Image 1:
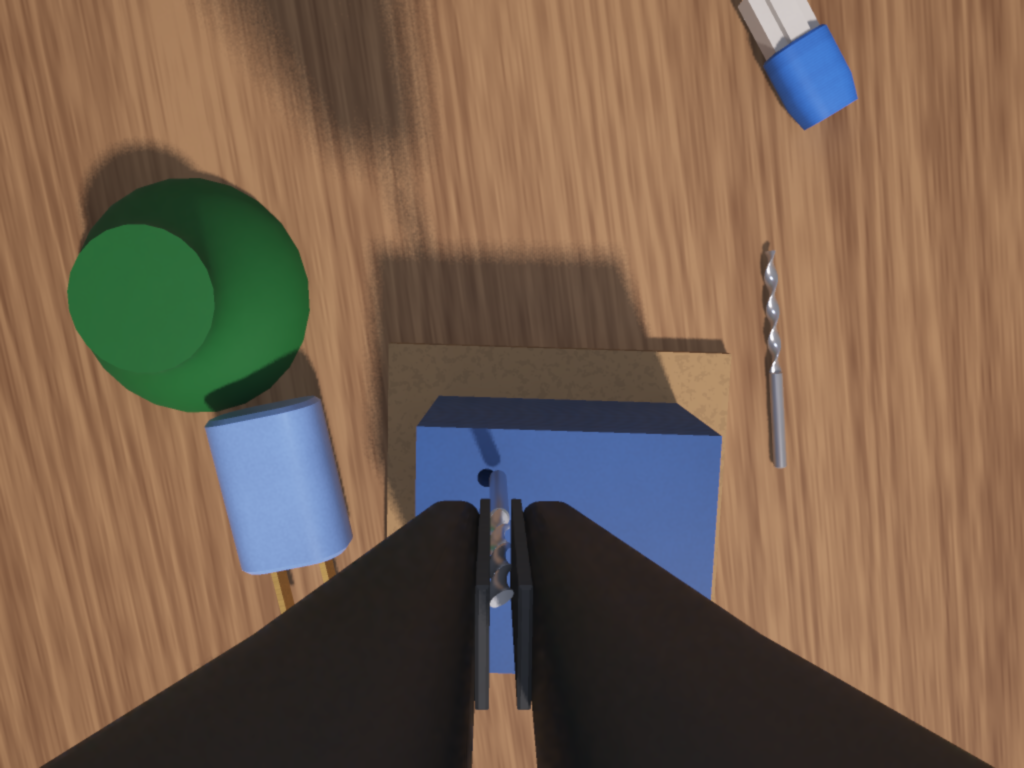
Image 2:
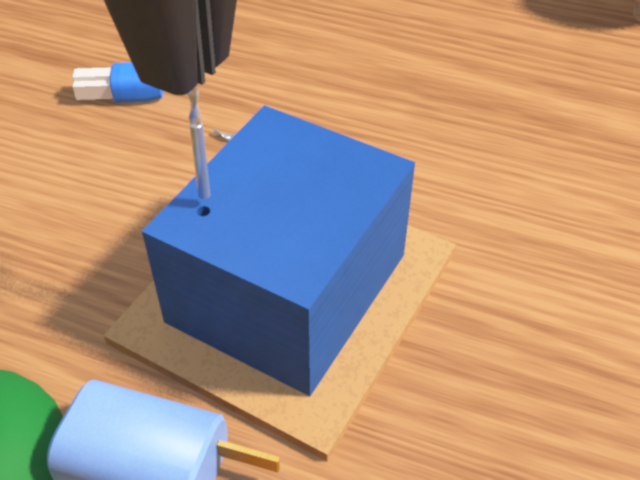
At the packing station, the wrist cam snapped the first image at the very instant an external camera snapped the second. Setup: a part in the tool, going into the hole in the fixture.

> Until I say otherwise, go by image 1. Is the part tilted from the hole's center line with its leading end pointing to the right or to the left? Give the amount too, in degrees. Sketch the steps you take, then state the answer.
Leading end at (498,477)
50 mm back along its center line: (501,577)
If it were straight, that would be at (488,576)
The difference has a component of 13.0 px to the right
At about 7.61 px/mm, that's 13.0 / 7.61 = 1.7 mm
Its back end leans asin(1.7 / 50) = 2° that way, so its leading end points to the left
=> 2° left

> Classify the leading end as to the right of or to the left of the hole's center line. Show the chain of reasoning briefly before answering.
Leading end at (498,477), hole at (486,477)
Gap along the axis ≈ 3.5 mm
Pushed straight in, it lands at (498,473)
Its miss has a component of 11.9 px to the right
Scale that way ≈ 4.91 px/mm
Offset = 11.9 / 4.91 = 2.4 mm
=> Right

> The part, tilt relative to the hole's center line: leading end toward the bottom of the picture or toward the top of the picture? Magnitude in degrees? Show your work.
Leading end at (498,477)
50 mm back along its center line: (501,577)
If it were straight, that would be at (488,576)
The difference has a component of 1.1 px toward the bottom of the picture
At about 7.28 px/mm, that's 1.1 / 7.28 = 0.2 mm
Its back end leans asin(0.2 / 50) = 0° that way
=> 0°

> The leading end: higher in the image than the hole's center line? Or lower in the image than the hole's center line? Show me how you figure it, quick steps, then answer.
Leading end at (498,477), hole at (486,477)
Gap along the axis ≈ 3.5 mm
Pushed straight in, it lands at (498,473)
Its miss has a component of 4.4 px toward the top of the picture
Scale that way ≈ 4.79 px/mm
Offset = 4.4 / 4.79 = 0.9 mm
=> Higher
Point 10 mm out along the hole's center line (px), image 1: (484,491)
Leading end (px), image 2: (204,195)
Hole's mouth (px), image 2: (203,211)
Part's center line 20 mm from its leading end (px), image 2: (197,139)
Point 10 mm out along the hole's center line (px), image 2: (199,185)
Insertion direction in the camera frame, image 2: [0.00, 0.66, 0.75]
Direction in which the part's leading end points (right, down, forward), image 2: [-0.02, 0.68, 0.73]
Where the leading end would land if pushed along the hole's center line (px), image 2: (205,204)
